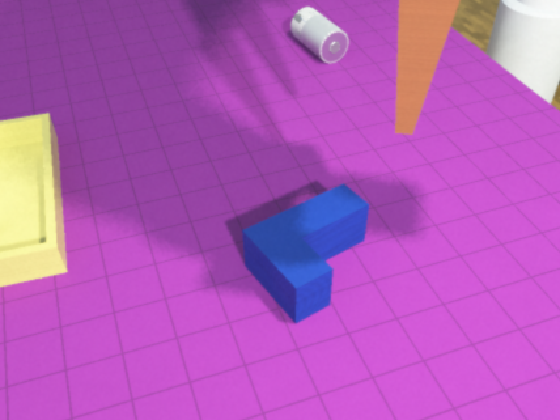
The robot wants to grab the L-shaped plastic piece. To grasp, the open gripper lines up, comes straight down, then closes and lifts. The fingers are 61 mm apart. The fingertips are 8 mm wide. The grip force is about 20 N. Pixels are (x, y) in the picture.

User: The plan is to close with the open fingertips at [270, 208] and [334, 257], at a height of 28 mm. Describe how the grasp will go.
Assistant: It's held firmly, and lifts cleanly.
